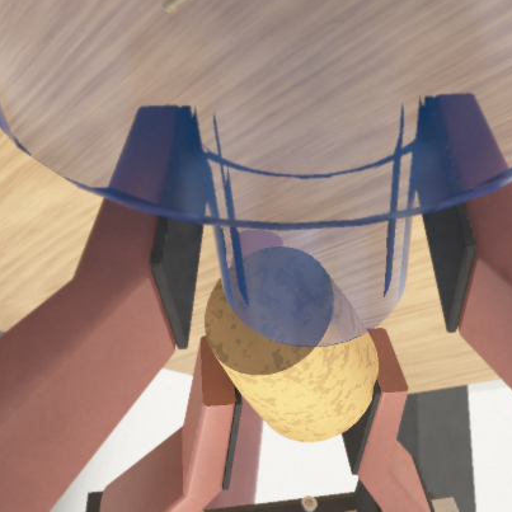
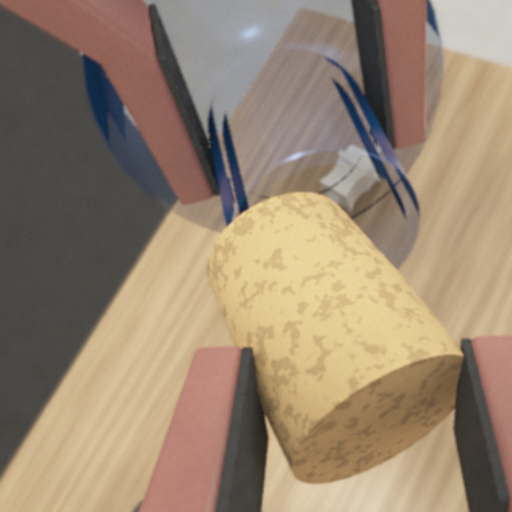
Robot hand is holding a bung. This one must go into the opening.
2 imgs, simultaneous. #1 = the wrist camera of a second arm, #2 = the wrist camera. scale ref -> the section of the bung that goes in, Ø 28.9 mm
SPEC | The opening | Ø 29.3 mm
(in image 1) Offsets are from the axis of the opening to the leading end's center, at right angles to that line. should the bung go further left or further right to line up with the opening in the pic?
further right
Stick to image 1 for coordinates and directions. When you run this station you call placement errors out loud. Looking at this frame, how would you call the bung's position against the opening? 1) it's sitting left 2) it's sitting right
1
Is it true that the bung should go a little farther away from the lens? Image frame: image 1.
Yes
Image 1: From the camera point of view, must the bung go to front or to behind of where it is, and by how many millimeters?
To behind, 3.6 mm
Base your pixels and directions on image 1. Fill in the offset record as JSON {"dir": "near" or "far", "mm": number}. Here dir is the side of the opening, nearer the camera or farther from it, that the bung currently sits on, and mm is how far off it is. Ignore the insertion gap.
{"dir": "near", "mm": 3.6}
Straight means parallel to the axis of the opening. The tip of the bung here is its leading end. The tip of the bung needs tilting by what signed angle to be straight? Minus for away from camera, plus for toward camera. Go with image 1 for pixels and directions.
-11°
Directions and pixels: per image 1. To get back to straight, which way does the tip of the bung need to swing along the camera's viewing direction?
Away from the camera
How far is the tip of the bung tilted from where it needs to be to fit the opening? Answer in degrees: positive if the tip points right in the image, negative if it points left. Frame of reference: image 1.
-14°
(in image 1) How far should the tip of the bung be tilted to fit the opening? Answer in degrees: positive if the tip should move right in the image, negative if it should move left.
+14°
